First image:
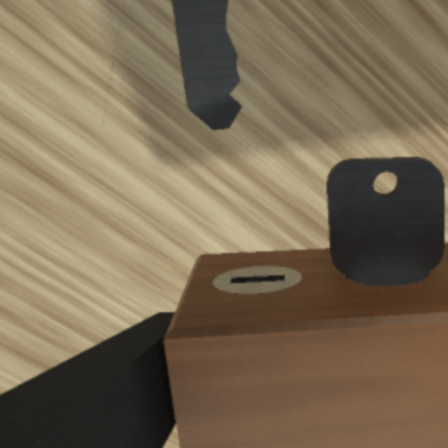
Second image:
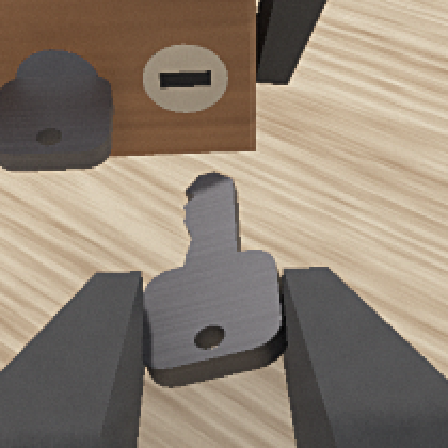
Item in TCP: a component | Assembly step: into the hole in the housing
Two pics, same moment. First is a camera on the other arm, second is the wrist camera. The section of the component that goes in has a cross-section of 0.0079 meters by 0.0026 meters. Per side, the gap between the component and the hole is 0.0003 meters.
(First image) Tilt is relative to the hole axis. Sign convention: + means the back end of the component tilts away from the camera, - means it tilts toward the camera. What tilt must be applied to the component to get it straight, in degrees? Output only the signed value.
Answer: +8
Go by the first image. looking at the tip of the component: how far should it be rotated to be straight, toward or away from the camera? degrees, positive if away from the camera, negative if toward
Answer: -8°
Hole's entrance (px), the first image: x=257, y=279
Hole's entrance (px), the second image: x=185, y=79
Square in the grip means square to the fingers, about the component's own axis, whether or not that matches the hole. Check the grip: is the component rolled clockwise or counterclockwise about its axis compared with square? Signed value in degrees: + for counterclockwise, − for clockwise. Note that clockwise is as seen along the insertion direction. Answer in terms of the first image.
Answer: +17
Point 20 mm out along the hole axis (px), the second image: x=185, y=164
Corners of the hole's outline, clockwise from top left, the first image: x=231, y=277, x=284, y=275, x=284, y=281, x=229, y=283
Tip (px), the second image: x=208, y=180
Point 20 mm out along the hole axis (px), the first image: x=245, y=151
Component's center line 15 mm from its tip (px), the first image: x=205, y=16
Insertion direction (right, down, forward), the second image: [-0.01, -0.79, 0.61]
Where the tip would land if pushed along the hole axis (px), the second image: x=206, y=77
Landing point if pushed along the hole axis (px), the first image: x=235, y=280
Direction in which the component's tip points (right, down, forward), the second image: [-0.02, -0.70, 0.72]
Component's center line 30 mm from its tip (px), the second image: x=213, y=320
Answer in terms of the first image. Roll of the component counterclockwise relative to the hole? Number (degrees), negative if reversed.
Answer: +15
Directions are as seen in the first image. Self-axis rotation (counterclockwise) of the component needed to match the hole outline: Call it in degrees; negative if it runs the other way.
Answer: -15
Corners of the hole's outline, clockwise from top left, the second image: x=158, y=72, x=210, y=70, x=211, y=86, x=160, y=88
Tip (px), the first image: x=219, y=127
